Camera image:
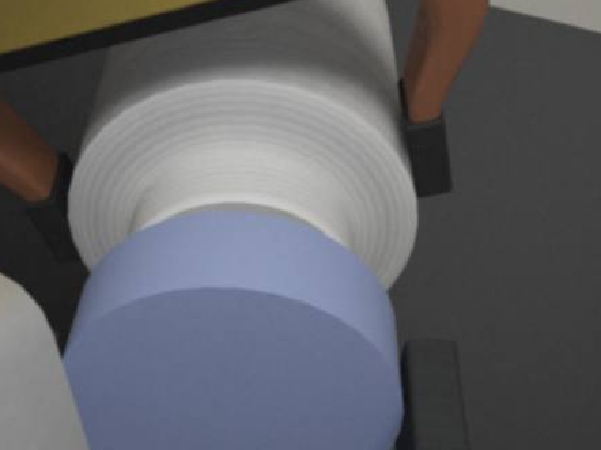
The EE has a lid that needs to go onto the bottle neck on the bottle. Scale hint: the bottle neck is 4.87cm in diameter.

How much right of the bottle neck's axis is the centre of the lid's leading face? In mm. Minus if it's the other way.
0.2

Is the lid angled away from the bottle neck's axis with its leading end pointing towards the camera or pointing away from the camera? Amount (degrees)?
3° away

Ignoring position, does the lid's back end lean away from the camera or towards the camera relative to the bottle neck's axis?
towards

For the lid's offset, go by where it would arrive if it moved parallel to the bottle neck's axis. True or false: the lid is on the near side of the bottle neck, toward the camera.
True

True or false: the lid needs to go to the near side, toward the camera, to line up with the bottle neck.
False
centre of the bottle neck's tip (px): [238, 288]
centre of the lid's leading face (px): [236, 336]
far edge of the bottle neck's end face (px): [233, 359]
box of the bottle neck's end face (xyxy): [126, 202, 350, 359]
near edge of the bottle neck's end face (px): [243, 202]
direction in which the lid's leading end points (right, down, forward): [0.06, -0.70, 0.71]
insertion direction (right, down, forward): [0.04, -0.74, 0.68]
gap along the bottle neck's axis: 27.4 mm
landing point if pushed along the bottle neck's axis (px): [242, 230]
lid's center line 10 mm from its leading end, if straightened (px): [233, 382]
